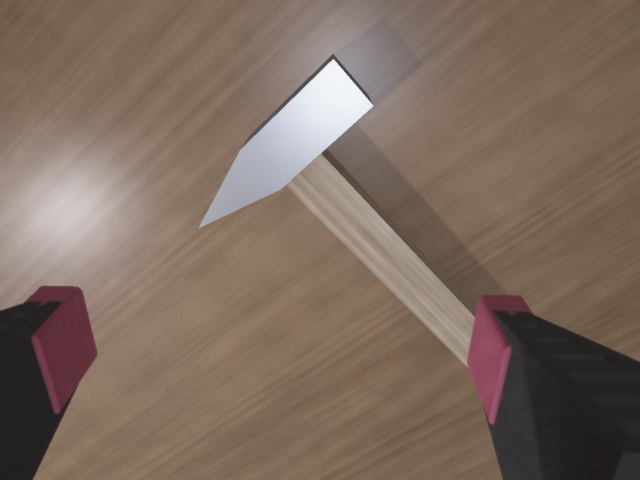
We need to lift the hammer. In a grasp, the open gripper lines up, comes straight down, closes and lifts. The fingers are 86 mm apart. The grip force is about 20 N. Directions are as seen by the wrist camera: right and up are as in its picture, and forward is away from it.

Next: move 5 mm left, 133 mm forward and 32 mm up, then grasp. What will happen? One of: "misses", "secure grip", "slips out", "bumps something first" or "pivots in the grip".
bumps something first

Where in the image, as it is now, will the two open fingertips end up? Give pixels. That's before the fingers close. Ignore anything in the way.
(206, 214) and (377, 217)

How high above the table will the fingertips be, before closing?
14 mm

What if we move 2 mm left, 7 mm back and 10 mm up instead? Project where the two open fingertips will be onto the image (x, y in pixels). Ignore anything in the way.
(66, 279) and (474, 288)

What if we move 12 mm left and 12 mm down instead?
(37, 373) and (417, 382)

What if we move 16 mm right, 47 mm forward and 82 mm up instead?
(210, 45) and (475, 48)
